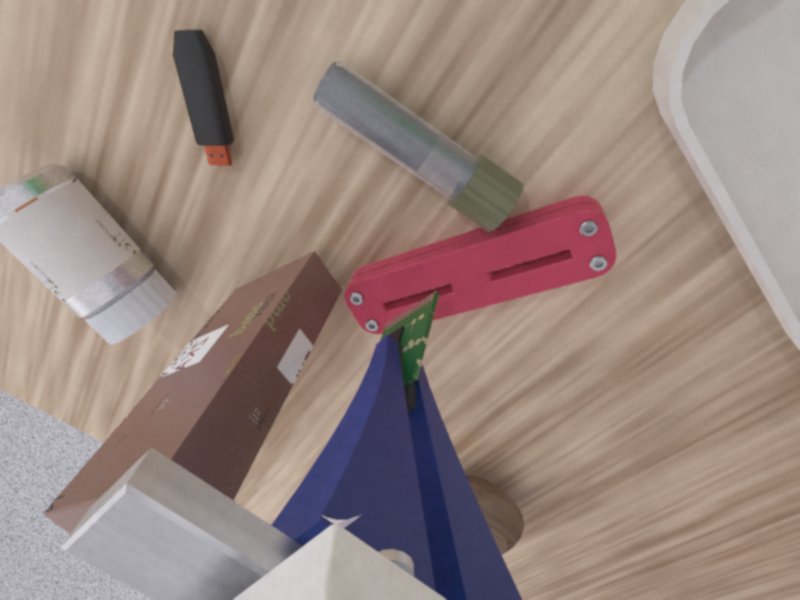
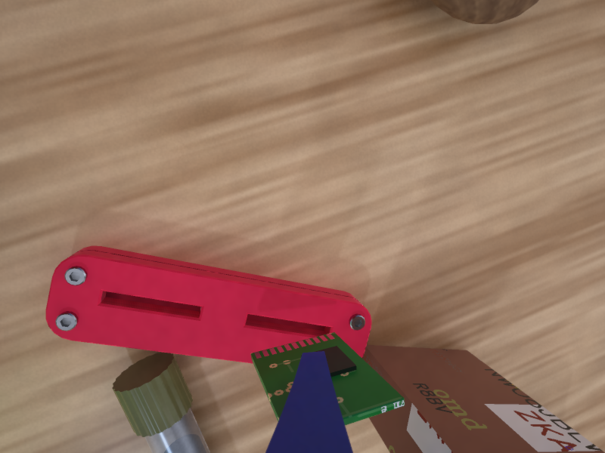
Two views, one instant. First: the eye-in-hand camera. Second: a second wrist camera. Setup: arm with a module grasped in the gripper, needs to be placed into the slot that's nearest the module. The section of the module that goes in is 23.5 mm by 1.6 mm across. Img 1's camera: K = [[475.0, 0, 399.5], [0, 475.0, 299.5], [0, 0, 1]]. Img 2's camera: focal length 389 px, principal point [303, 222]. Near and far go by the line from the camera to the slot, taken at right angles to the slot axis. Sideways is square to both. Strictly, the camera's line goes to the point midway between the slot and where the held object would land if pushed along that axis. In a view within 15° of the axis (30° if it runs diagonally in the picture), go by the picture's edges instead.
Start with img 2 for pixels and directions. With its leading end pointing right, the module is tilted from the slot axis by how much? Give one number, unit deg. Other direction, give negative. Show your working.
Leading end at [293, 344]
30 mm back along its center line: [338, 405]
If it were straight, that would be at [324, 414]
The difference has a component of 16.3 px right
At about 5.2 px/mm, that's 16.3 / 5.2 = 3.1 mm
Its tail end leans asin(3.1 / 30) = 6° that way, so its leading end points left
So: -6
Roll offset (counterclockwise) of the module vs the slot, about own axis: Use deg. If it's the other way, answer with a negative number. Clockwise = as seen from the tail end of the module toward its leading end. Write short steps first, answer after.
Across its leading end, its midline runs from [250, 355] to [334, 334]
Matched to the slot, that would run from [251, 340] to [333, 349]
So it's rolled about 21° counterclockwise
So: 21
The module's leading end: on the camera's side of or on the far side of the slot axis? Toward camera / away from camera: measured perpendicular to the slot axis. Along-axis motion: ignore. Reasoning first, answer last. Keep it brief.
Img 2: leading end at [293, 344], slot at [289, 326]
Img 1: leading end at [411, 309], slot at [417, 298]
Let g be the gap along the axis, d the offset away from img 2's camera, and s the offset to the right in img 2
s ≈ -0.9 mm
In img 2 it looks 4.8 mm out along the axis: 0.43 g + 0.9 d + 0.01 s = 4.8
In img 1 it looks 3.8 mm out along the axis: 0.57 g - 0.24 d + 0.78 s = 3.8
Solving: g = 8.4 mm, d = 1.3 mm
So: Far side
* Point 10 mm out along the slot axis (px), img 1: [412, 316]
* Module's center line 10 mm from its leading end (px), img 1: [404, 330]
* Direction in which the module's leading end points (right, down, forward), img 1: [0.22, -0.63, 0.75]
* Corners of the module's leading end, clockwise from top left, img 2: [250, 353], [334, 331], [334, 337], [251, 358]
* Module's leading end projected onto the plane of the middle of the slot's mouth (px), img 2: [288, 331]
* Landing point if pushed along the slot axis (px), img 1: [415, 295]
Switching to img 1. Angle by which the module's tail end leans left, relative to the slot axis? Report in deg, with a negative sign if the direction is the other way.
1
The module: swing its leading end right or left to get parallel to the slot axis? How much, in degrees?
Left, 1°
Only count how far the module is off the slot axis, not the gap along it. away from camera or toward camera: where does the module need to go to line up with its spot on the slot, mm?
away from camera, 1.2 mm
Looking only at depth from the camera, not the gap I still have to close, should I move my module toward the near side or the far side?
Toward the far side.
